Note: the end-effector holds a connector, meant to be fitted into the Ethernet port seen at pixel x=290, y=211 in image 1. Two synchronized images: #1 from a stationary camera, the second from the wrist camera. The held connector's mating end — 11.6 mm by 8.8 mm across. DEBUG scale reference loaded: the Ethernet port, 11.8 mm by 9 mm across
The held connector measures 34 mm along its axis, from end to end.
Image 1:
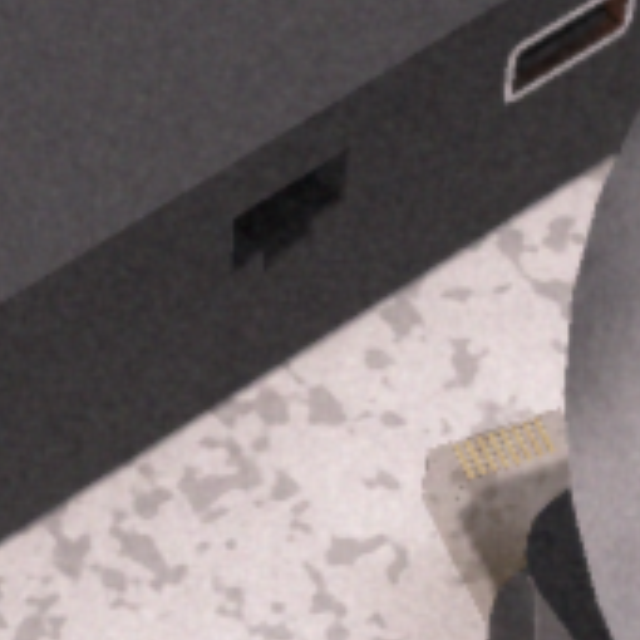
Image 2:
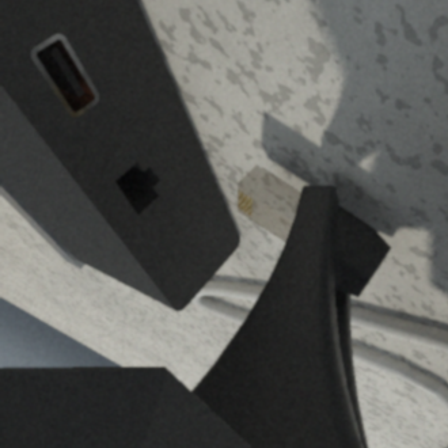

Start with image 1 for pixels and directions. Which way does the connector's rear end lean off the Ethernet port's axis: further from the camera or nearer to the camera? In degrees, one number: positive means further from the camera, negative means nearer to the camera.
-9
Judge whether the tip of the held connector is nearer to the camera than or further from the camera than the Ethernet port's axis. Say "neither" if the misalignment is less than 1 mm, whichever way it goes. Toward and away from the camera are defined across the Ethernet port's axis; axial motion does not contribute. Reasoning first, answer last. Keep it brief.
Image 1: tip at (489, 452), Ethernet port at (290, 211)
Image 2: tip at (246, 188), Ethernet port at (138, 189)
Let g be the gap along the axis, d the offset away from image 1's camera, and s the offset downward in image 1
s ≈ 2.5 mm
In image 1 it looks 24.7 mm out along the axis: 0.87 g + 0.49 d = 24.7
In image 2 it looks -10.4 mm across the axis (down is positive): -1.0 d - 0.06 s = -10.4
Solving: g = 22.6 mm, d = 10.2 mm
So: further
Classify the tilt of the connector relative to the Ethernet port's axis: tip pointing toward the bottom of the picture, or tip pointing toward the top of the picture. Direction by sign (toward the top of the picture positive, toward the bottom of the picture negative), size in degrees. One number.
15
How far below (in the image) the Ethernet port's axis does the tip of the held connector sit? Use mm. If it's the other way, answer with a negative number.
2.5
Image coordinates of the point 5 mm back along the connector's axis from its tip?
(514, 500)
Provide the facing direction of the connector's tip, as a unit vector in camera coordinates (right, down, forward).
[-0.36, -0.82, 0.45]
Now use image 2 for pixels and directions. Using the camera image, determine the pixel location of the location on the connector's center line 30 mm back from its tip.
(358, 261)
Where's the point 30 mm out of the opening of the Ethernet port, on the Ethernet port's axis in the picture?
(248, 240)
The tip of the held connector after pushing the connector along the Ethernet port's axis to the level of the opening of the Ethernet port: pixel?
(165, 152)
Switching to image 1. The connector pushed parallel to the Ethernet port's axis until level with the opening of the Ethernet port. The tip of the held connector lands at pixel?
(312, 276)
